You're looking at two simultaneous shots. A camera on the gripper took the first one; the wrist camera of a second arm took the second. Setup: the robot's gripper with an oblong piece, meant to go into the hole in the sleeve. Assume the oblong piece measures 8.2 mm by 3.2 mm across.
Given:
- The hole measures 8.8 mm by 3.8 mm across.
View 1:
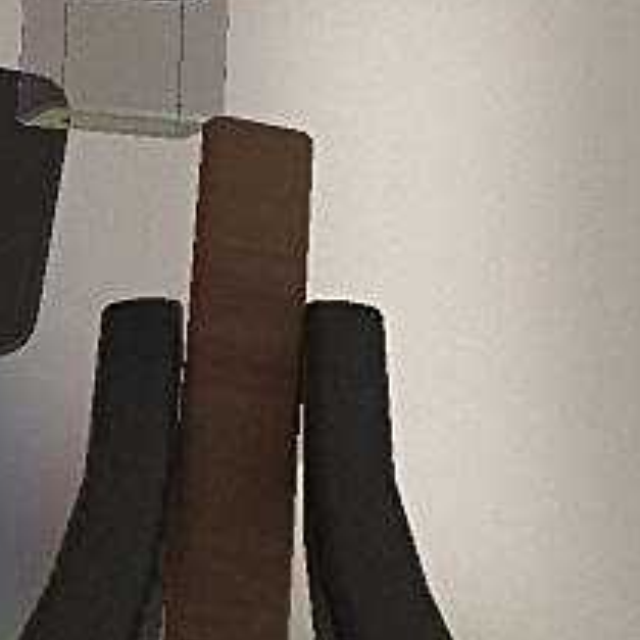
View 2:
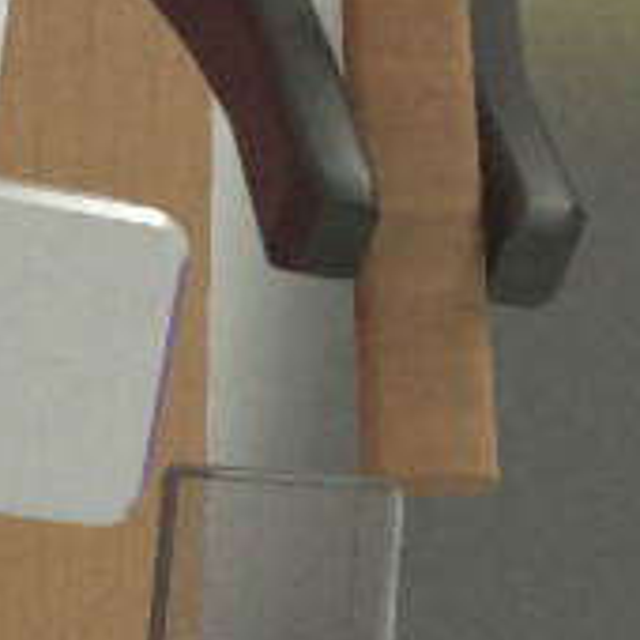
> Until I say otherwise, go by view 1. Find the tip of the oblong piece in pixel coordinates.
(258, 130)

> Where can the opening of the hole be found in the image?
(120, 124)

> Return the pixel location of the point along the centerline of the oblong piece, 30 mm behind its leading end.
(232, 549)

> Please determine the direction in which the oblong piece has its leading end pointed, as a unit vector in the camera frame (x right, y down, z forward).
[0.05, -0.87, 0.49]

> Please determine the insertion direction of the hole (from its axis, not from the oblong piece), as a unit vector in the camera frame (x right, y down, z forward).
[0.02, -0.97, 0.25]

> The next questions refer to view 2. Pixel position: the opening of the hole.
(286, 477)

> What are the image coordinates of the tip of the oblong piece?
(430, 489)

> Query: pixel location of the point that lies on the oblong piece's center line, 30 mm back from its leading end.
(406, 47)

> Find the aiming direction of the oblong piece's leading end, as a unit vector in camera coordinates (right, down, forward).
[0.03, 0.92, -0.39]

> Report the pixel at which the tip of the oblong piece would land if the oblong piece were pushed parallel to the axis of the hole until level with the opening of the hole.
(429, 500)

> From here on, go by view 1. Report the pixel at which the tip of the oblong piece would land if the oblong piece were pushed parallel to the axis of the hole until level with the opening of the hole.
(259, 120)

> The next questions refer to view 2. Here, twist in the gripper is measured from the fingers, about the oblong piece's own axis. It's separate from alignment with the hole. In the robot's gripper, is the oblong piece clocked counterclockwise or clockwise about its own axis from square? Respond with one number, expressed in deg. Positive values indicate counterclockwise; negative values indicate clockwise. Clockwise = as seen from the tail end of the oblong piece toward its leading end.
-18.4

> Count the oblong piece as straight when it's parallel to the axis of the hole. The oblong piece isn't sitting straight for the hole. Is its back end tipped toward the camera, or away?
Away

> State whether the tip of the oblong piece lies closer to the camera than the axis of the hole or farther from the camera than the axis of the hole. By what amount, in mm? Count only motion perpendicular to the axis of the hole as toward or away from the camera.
farther, 6 mm

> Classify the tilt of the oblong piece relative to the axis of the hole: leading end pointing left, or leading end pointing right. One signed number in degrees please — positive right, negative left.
6.6

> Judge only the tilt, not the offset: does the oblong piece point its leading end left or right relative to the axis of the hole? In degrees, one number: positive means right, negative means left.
6.6

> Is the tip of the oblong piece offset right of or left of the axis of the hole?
right

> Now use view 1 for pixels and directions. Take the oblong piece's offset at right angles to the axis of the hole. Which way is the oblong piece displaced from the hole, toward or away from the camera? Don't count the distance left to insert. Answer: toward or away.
toward

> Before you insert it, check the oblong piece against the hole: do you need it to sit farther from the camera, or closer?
Farther
